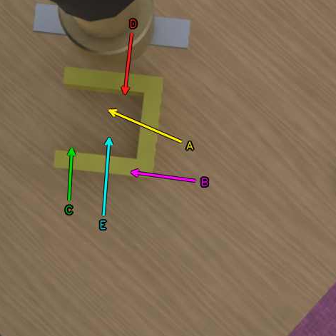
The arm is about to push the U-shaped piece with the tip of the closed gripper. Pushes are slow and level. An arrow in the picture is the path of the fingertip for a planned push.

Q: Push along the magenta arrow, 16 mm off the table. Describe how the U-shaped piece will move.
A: It slides, and turns clockwise by about 20° (seen from above).
